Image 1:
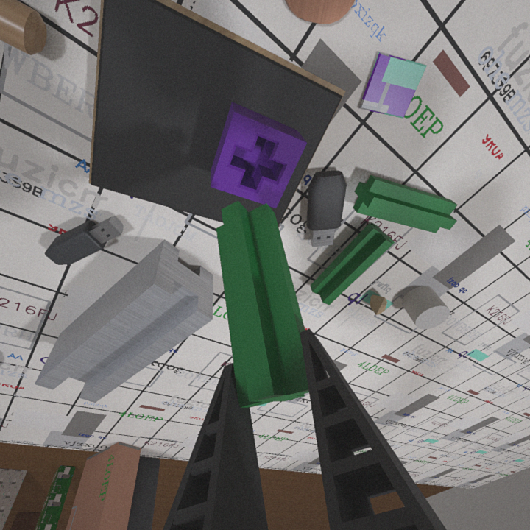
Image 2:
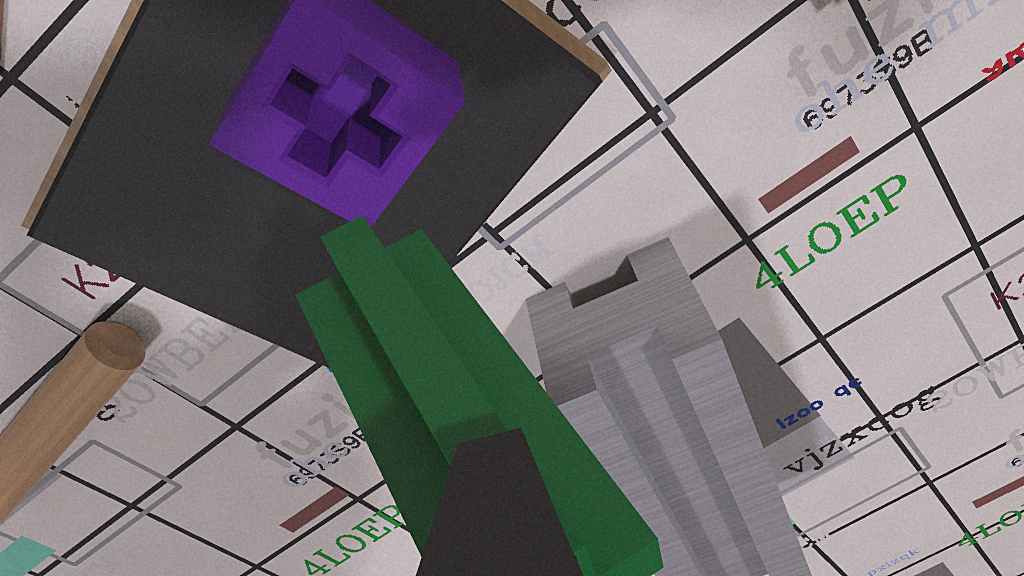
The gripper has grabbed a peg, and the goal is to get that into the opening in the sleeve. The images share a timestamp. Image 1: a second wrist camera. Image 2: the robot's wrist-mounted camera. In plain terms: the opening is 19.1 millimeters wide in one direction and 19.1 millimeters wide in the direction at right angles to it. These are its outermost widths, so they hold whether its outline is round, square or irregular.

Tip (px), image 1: (245, 220)
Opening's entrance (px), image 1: (257, 165)
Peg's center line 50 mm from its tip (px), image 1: (278, 392)
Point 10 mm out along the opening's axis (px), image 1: (260, 175)
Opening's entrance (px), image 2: (337, 123)
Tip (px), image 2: (367, 276)
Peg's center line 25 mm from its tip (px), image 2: (445, 403)
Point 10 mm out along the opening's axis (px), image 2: (333, 153)
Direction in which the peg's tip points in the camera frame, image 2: [-0.46, -0.56, 0.69]
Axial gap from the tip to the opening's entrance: 28.8 mm
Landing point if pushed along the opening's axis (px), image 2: (372, 171)
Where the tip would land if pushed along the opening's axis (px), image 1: (239, 182)
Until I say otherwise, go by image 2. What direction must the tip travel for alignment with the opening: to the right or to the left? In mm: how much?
Left, 5.9 mm
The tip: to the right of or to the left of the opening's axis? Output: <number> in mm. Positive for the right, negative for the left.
+5.9
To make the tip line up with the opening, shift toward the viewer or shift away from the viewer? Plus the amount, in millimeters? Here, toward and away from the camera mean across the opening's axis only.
Toward, 7.5 mm
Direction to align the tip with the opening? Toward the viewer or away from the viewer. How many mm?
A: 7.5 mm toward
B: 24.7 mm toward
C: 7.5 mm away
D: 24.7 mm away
A
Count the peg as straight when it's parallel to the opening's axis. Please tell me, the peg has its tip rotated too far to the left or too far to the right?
Too far to the left.
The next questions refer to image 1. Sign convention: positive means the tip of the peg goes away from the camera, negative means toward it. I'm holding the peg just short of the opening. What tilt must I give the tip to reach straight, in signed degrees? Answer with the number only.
21
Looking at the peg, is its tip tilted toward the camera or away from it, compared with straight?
toward
